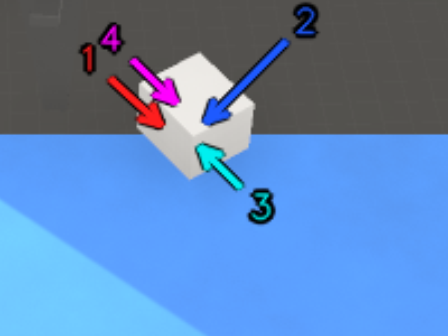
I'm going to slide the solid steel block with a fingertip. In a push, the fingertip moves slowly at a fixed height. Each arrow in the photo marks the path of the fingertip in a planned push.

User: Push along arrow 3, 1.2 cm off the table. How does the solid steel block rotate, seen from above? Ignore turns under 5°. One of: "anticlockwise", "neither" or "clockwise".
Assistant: clockwise
